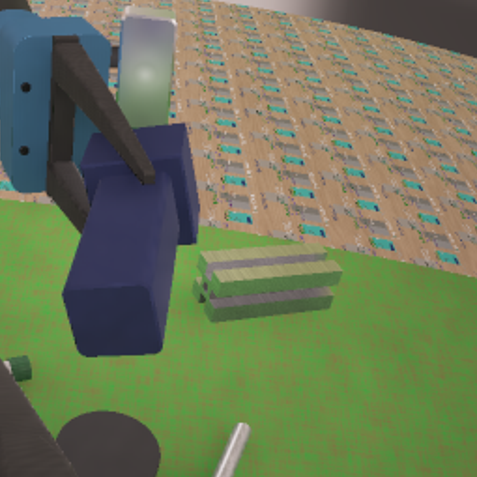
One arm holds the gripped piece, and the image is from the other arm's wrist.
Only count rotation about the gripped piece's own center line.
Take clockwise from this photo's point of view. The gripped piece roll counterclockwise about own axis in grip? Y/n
yes

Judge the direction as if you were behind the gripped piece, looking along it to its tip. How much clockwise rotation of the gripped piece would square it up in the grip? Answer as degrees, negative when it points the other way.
-17

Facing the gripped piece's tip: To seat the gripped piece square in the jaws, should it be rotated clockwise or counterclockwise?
clockwise
